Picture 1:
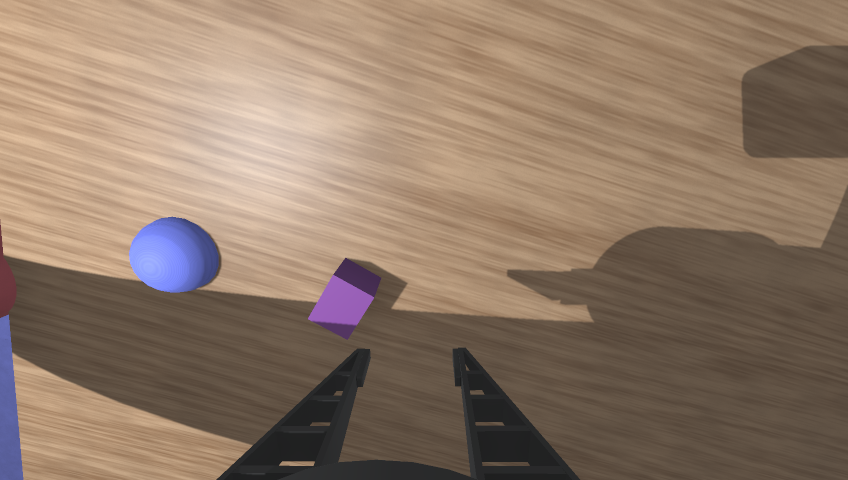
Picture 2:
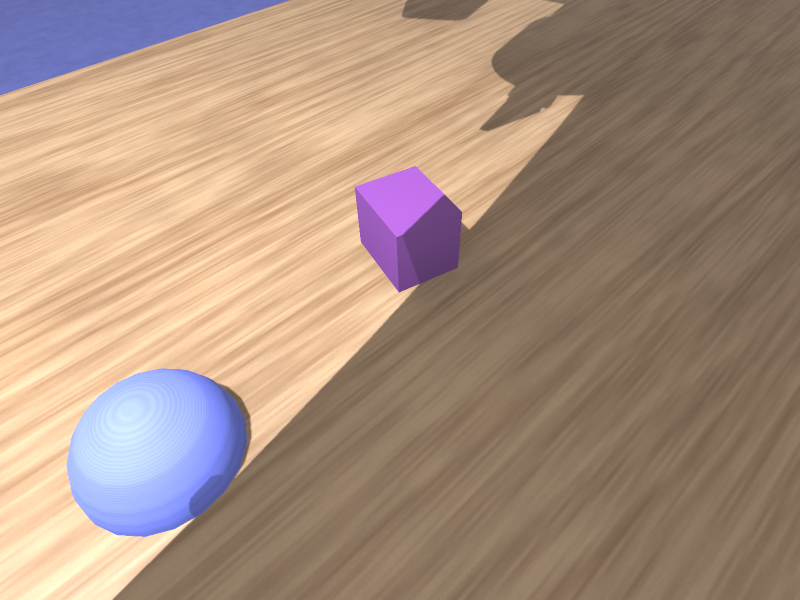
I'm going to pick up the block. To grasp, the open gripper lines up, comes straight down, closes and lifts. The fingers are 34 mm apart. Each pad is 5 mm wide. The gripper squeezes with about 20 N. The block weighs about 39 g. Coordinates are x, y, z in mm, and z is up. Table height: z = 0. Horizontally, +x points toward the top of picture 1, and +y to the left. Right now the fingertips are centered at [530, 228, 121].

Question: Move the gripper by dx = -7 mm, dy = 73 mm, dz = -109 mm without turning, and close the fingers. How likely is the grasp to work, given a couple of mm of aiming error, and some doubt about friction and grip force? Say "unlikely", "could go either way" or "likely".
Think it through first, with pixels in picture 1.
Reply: Open fingertips: [300, 268] and [345, 268]
Their height above the table: 12 mm
Way in: a finger hits the block at [340, 282].
Answer: unlikely
